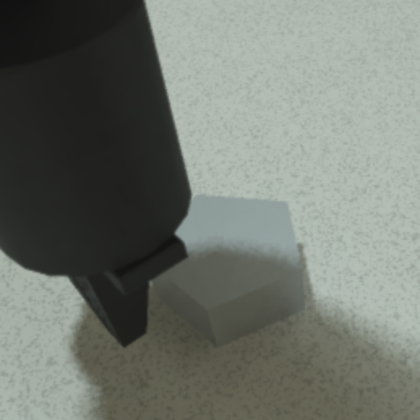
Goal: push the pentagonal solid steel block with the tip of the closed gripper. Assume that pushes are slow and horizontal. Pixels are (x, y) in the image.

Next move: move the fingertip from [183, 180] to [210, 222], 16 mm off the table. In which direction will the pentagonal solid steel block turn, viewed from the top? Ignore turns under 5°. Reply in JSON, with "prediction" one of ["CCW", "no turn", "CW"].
{"prediction": "no turn"}
